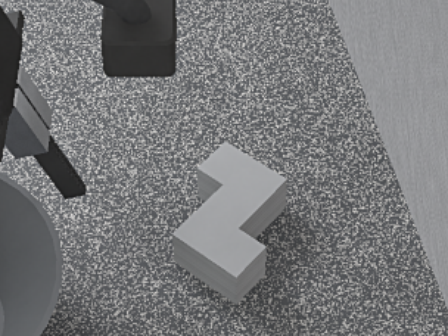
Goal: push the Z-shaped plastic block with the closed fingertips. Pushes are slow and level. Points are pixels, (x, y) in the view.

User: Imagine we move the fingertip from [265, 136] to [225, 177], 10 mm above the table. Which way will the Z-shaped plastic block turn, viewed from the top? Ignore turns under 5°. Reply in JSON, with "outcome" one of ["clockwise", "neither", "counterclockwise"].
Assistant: {"outcome": "counterclockwise"}
